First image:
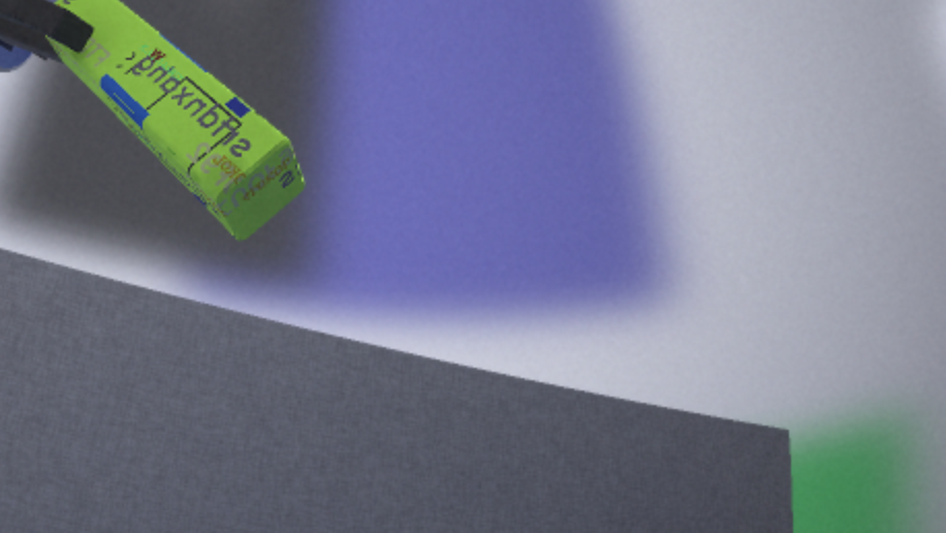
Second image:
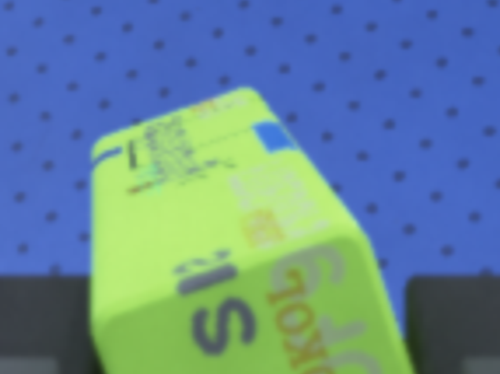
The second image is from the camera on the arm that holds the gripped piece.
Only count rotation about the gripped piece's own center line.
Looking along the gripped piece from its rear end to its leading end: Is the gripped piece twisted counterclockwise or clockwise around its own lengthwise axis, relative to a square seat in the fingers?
Counterclockwise
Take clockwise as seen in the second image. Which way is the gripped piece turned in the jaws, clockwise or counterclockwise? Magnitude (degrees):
Counterclockwise, 18.9 degrees
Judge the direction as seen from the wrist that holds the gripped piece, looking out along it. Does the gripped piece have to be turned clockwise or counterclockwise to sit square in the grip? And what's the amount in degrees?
Clockwise, 18.9 degrees
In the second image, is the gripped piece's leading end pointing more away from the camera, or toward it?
Away
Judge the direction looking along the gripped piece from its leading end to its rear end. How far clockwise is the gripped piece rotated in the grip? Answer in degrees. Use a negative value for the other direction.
18.9
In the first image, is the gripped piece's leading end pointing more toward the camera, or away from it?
Toward
